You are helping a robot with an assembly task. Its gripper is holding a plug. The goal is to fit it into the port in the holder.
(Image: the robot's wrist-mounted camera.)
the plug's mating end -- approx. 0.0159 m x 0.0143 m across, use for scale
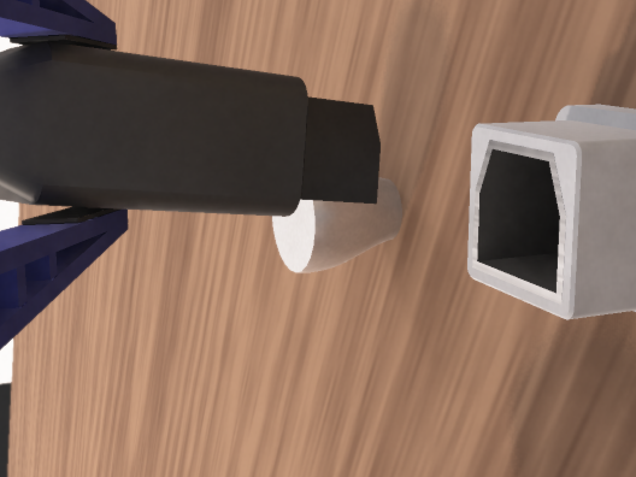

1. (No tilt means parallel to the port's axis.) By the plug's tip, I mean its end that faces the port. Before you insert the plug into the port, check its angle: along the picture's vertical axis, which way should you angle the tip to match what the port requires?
Up
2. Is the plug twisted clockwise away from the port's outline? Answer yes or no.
No
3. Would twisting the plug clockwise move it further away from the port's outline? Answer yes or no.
No
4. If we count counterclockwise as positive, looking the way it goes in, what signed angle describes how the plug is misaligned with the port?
7°
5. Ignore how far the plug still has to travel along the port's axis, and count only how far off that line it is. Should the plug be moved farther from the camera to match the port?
No
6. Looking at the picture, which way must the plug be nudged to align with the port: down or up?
Down
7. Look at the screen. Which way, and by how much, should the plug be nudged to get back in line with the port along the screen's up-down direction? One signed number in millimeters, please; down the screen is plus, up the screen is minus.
+10 mm
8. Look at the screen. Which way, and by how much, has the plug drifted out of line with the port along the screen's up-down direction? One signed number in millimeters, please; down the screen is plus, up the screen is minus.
-10 mm
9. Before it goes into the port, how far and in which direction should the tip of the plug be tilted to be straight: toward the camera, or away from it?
11° toward the camera
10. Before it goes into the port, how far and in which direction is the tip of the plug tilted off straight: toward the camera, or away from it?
11° away from the camera
